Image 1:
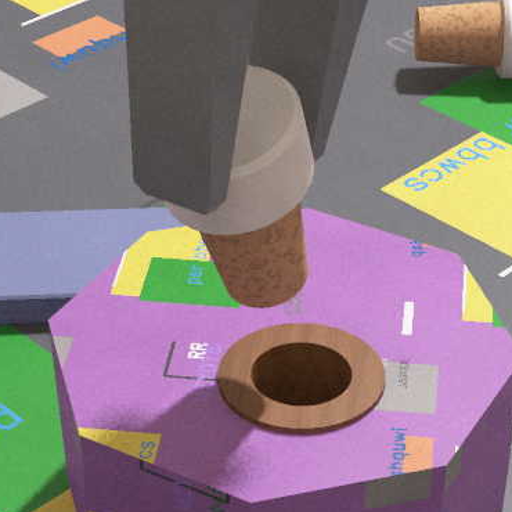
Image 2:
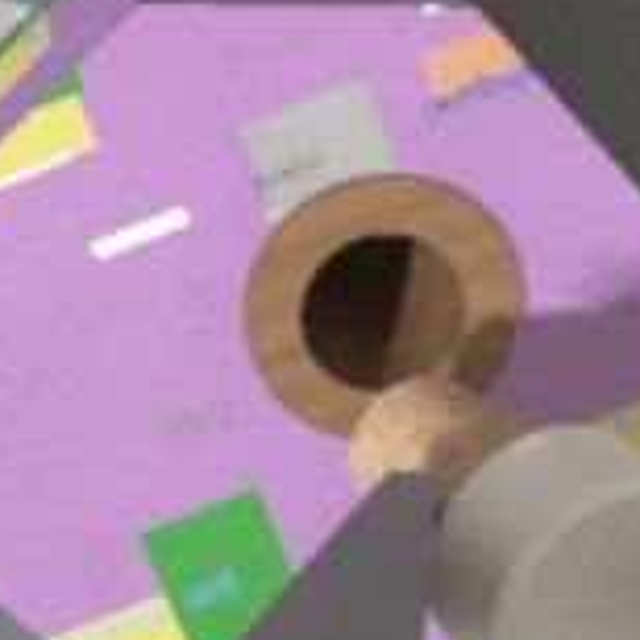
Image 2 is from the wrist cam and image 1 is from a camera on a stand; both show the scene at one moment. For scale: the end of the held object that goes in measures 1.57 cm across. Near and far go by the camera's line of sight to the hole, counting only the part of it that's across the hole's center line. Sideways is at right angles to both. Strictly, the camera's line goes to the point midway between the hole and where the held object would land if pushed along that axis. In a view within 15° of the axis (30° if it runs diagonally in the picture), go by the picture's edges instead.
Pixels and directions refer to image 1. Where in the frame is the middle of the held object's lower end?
(266, 274)
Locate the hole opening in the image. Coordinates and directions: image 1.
(301, 373)
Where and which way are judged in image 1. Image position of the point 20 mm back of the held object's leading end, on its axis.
(240, 184)
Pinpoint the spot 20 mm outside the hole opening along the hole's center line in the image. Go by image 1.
(303, 269)
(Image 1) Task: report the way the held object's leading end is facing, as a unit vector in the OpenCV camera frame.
[0.17, 0.54, 0.82]
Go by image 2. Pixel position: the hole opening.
(383, 313)
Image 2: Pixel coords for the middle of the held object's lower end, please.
(414, 443)
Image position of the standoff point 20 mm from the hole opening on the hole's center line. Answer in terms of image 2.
(423, 390)
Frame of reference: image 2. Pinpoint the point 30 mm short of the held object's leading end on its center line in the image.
(596, 590)
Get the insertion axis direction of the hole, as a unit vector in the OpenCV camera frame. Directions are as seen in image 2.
[-0.16, -0.47, 0.87]
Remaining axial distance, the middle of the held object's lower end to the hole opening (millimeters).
17.0 mm
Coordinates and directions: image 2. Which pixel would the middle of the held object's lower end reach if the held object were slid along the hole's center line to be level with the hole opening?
(381, 375)
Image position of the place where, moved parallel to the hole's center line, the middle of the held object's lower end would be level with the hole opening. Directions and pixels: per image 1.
(266, 361)
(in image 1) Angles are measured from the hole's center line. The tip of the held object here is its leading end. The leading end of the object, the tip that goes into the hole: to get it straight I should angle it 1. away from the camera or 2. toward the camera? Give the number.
2
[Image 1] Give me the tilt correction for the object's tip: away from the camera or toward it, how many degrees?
Toward the camera, 15.1°
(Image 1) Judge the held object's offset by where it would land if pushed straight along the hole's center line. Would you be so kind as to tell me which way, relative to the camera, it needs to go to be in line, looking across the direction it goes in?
Toward the camera
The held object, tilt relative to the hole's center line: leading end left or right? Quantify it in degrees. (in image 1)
Right, 10.3°
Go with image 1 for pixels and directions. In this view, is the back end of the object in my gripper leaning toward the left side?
Yes
